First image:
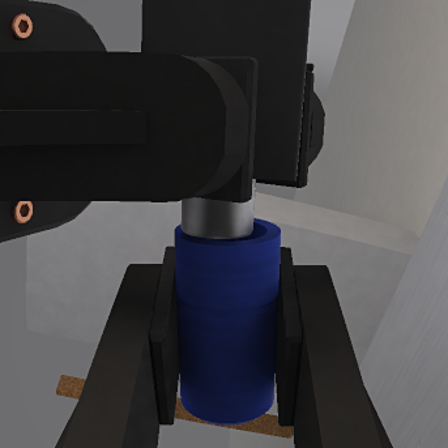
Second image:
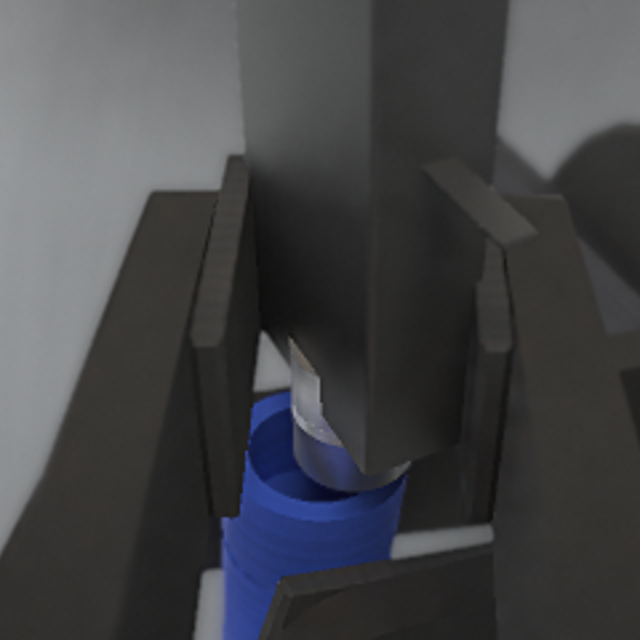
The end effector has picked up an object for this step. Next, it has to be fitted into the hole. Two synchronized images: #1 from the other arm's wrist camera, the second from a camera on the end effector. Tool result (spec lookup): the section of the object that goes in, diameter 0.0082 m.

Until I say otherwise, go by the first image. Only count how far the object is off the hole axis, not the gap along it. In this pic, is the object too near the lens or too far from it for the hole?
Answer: Too near
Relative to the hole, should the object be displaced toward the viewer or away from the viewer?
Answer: Away from the viewer
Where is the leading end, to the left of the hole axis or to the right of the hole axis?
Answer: Left
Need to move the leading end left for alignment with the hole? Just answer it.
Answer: No
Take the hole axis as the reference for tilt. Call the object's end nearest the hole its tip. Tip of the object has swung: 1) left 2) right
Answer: 1
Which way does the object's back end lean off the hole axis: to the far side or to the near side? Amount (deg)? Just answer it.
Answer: Far side, 4°
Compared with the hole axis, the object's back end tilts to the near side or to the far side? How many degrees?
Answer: Far side, 4°
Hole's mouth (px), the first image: [227, 229]
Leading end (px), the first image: [217, 231]
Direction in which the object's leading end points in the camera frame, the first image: [-0.04, 0.93, 0.37]
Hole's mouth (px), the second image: [316, 452]
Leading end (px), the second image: [354, 450]
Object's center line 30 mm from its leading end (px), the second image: [356, 43]
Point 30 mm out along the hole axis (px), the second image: [354, 49]
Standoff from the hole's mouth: 0.5 mm
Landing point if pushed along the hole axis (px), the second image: [353, 454]
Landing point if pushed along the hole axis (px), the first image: [217, 235]
